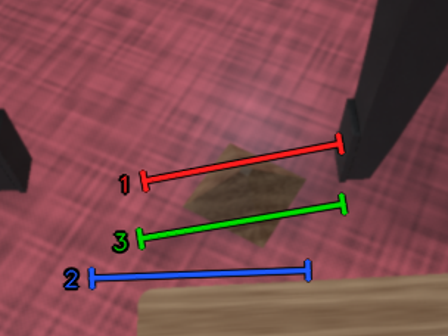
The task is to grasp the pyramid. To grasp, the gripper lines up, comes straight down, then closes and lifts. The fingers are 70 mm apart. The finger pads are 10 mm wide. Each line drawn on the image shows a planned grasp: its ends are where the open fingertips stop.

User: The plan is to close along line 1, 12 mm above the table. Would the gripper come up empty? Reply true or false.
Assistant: true
